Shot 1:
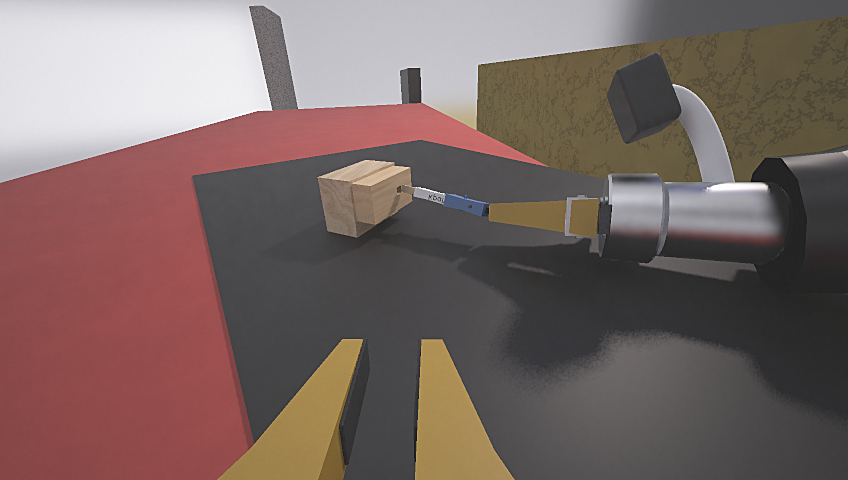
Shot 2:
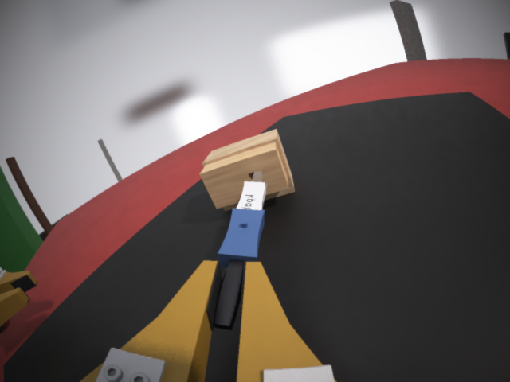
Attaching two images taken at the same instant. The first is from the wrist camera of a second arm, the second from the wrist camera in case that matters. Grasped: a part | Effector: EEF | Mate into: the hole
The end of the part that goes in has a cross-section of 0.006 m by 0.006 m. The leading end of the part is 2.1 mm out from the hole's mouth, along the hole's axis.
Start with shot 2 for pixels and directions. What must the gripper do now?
Swing the part's back end 2 degrees to the right and 6 degrees nearer to the camera, pivoting on its tip. Twist it 20 degrees anticlockwise, as seen from its back end. Move the part 3.0 mm to the left and 2.8 mm further from the camera. Then slide it straight in.

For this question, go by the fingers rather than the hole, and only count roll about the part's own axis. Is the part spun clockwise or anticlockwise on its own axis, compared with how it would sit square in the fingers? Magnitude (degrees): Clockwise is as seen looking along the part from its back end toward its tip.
Can't tell exactly from this view: probably between 14 degrees clockwise and 17 degrees anticlockwise. I'd look again from closer, or from another side.

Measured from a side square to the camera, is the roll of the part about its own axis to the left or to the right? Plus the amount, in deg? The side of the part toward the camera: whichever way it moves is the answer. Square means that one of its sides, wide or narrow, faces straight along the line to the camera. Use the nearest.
Can't tell exactly from this view: probably between 26 degrees left and 6 degrees right. A closer look or another angle would help.
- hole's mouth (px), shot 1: [398, 190]
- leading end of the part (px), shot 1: [403, 188]
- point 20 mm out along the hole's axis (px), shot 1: [419, 193]
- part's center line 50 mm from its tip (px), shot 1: [453, 201]
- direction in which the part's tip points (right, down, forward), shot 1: [-0.84, -0.28, 0.47]
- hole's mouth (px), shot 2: [253, 176]
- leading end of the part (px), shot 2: [258, 175]
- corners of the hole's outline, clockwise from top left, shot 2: [247, 173], [256, 171], [259, 179], [251, 181]
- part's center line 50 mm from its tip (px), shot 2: [247, 220]
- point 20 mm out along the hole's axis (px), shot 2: [251, 189]
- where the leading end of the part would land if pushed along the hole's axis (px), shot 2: [258, 173]
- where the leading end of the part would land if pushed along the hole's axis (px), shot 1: [401, 187]
